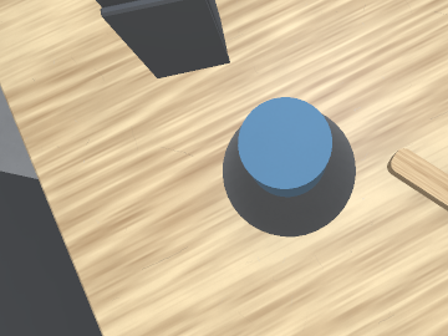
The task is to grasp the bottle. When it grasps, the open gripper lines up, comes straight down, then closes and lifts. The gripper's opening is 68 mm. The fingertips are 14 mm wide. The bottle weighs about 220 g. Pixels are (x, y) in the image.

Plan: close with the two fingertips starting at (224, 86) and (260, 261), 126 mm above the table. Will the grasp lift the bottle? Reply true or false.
false
